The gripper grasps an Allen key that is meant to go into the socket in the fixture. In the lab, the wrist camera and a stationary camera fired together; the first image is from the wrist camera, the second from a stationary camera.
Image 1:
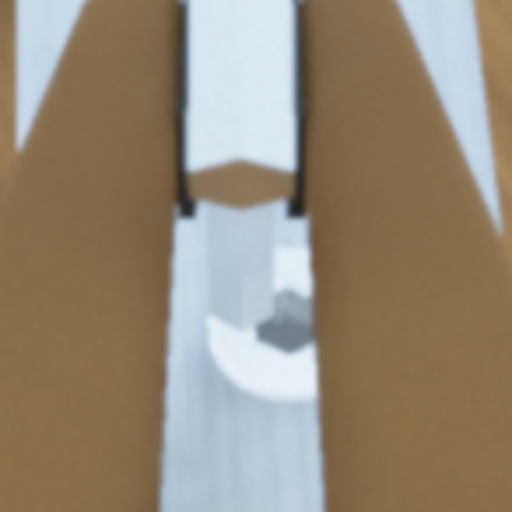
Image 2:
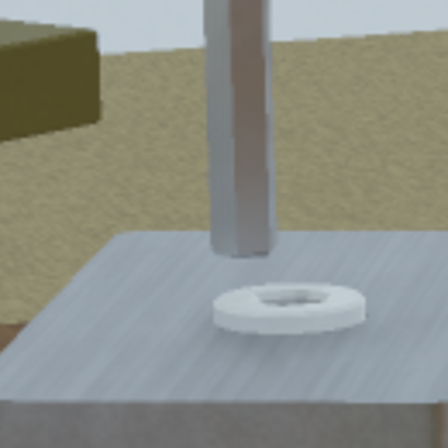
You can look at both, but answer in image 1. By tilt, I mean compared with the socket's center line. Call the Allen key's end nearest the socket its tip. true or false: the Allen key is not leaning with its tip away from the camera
false

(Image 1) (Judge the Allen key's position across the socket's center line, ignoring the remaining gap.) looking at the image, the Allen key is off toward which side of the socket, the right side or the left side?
the left side

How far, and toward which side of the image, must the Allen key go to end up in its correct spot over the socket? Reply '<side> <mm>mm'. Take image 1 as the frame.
right 3.7mm
